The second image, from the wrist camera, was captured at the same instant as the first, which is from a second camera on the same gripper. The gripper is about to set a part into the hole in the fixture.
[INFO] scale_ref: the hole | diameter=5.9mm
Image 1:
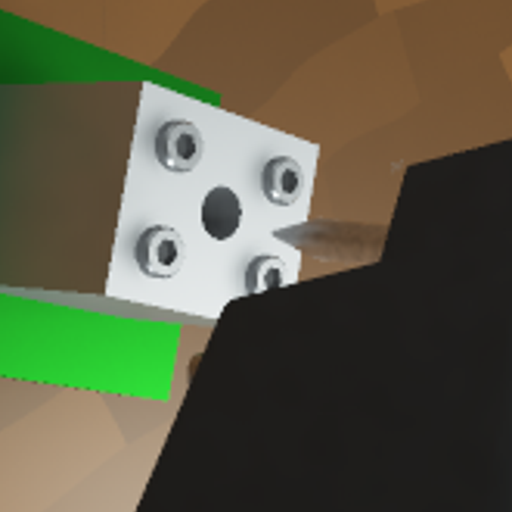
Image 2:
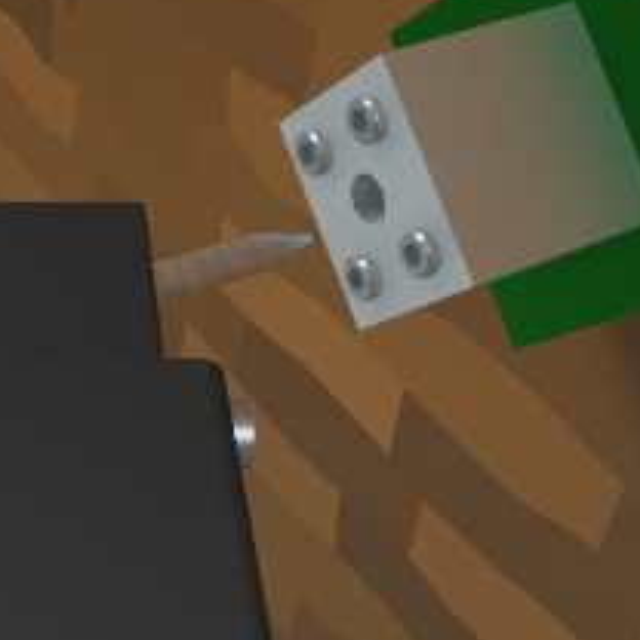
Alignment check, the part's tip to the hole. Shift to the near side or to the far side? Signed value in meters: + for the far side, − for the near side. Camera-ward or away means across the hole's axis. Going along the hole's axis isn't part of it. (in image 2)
+0.0026
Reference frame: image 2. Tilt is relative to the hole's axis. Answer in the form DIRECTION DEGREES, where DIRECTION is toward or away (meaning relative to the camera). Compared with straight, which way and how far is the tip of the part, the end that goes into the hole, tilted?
away 2.3
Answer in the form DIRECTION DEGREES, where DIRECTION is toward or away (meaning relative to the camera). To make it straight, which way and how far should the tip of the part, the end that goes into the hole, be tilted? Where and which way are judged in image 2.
toward 2.3
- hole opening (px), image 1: x=221, y=213
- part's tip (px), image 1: x=273, y=233
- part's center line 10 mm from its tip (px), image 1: x=346, y=241
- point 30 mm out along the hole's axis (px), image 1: x=436, y=221
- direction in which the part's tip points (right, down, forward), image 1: [-0.83, -0.10, 0.54]
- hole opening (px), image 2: x=368, y=198
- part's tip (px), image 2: x=310, y=237
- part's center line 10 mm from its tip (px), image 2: x=236, y=259
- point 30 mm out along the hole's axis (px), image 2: x=143, y=270
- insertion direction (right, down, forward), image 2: [0.87, -0.29, 0.39]
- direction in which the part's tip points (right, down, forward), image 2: [0.86, -0.26, 0.43]
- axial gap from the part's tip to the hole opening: 0.0107 m
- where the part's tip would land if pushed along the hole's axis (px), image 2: x=387, y=212
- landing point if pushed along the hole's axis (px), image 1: x=201, y=229
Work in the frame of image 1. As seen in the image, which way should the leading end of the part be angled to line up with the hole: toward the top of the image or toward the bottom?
bottom
